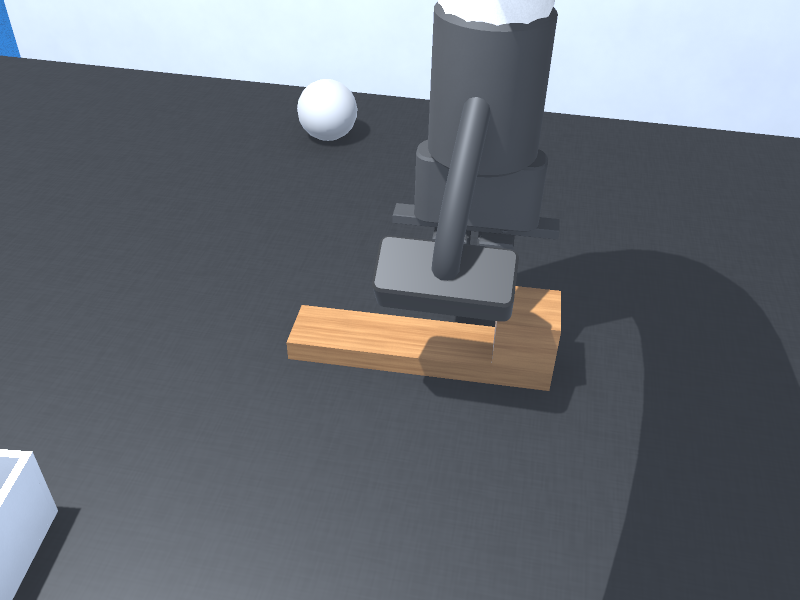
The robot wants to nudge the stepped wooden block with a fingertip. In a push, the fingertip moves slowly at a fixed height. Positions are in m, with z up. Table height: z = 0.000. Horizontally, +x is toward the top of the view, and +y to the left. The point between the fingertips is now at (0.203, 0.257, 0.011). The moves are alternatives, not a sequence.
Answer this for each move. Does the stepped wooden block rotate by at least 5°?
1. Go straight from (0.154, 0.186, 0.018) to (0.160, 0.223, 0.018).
No.
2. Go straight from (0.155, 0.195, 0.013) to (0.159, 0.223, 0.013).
No.
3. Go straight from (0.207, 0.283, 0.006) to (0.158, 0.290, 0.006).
Yes.
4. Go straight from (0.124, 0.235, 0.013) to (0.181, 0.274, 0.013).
Yes.
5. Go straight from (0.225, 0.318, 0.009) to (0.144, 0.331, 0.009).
Yes.
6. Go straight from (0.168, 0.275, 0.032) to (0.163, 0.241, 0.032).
No.
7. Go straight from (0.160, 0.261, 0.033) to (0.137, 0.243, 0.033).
No.
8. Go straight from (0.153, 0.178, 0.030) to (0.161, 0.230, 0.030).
No.
